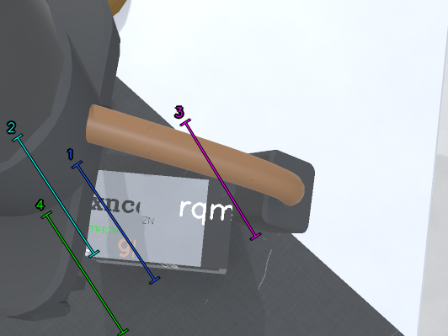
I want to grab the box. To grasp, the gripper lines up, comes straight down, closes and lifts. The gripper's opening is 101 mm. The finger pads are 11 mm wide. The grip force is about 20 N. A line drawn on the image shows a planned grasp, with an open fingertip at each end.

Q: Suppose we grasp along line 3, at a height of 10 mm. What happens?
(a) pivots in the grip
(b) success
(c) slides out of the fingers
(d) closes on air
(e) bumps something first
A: c
